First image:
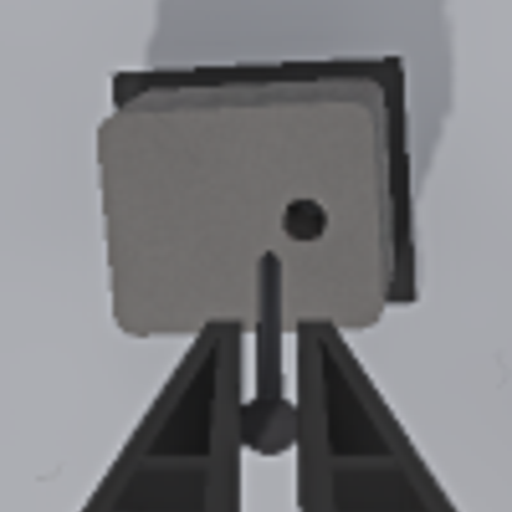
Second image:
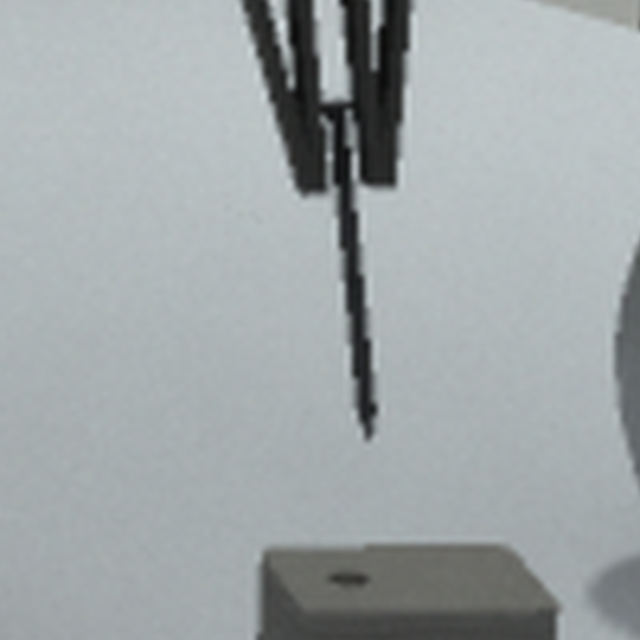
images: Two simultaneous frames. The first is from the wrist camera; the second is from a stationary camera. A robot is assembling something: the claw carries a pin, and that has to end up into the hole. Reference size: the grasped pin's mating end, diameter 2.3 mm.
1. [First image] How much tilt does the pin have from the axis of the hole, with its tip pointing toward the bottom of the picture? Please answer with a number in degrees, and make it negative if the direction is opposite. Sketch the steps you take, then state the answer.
Tip at (269, 252)
30 mm back along its center line: (269, 376)
If it were straight, that would be at (222, 335)
The difference has a component of 41.7 px toward the bottom of the picture
At about 11.18 px/mm, that's 41.7 / 11.18 = 3.7 mm
Its back end leans asin(3.7 / 30) = 7° that way, so its tip points toward the top of the picture
Final answer: -7
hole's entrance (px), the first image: (304, 220)
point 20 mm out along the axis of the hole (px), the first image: (281, 263)
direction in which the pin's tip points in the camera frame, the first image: [-0.01, -0.45, 0.89]
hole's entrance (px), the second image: (348, 578)
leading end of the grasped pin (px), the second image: (370, 442)
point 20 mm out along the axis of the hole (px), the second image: (357, 414)
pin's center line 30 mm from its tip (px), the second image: (344, 186)
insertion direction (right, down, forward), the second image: [-0.08, 0.92, 0.38]
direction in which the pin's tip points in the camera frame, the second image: [0.08, 0.95, 0.29]
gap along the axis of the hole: 16.8 mm
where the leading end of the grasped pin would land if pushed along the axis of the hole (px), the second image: (362, 579)
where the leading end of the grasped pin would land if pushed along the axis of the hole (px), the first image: (289, 217)
